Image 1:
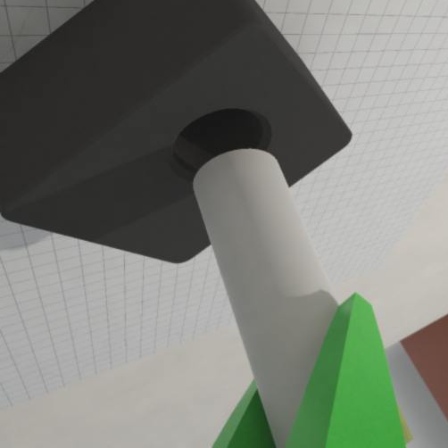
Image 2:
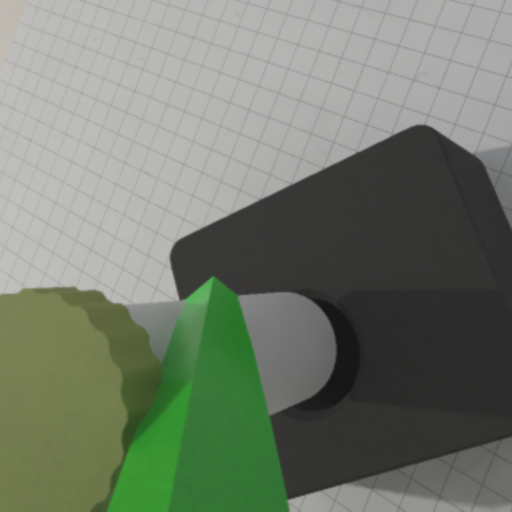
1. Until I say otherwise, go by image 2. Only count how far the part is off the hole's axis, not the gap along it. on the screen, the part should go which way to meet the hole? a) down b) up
a

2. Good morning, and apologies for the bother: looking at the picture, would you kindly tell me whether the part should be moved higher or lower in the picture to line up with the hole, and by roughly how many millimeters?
Lower, by 2 mm

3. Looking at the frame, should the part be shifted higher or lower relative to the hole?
Lower

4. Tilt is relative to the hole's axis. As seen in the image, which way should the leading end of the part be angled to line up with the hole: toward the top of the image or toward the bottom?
bottom

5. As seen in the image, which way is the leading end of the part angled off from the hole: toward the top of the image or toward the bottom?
top

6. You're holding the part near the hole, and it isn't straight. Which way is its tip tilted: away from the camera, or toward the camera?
away

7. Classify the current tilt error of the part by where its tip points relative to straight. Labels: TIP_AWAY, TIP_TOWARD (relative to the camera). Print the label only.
TIP_AWAY
